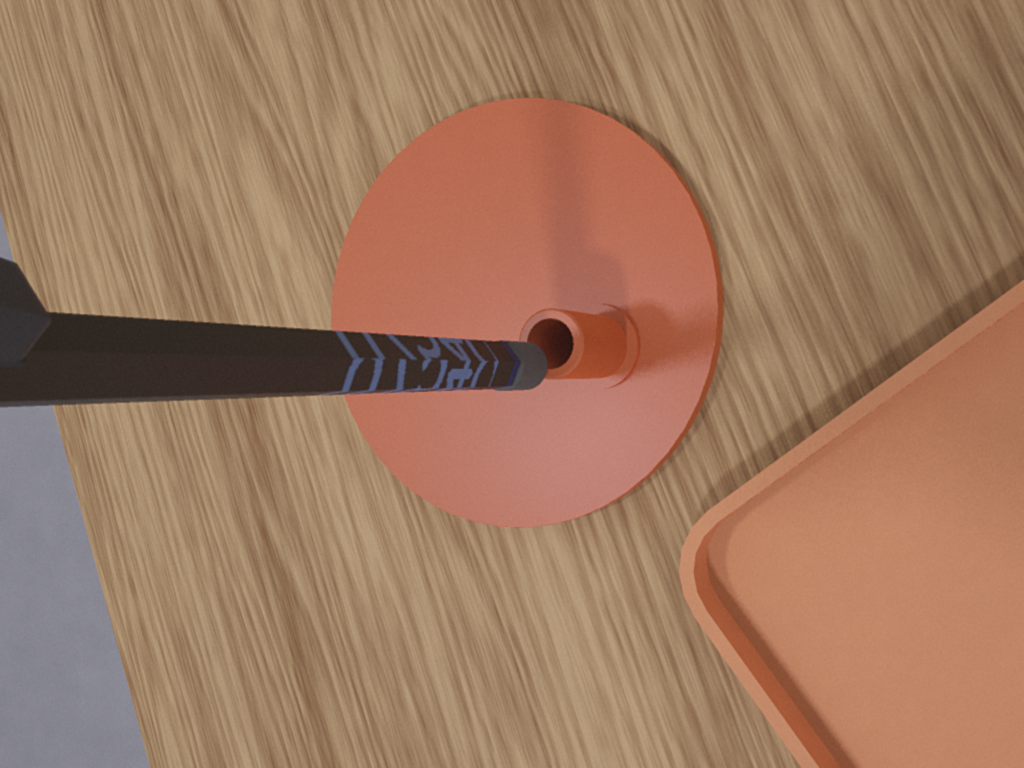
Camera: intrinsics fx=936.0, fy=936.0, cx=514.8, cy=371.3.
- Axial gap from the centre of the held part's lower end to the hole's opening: 0.1 mm
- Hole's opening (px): x=549, y=343
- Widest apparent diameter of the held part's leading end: 36 px
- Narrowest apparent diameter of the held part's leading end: 33 px
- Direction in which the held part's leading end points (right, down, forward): [0.44, 0.00, 0.90]
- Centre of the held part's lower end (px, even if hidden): x=527, y=366
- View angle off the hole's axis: 24°
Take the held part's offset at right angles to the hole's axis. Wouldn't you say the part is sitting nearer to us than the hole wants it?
No
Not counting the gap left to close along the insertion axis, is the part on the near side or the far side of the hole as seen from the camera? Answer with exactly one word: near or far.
far
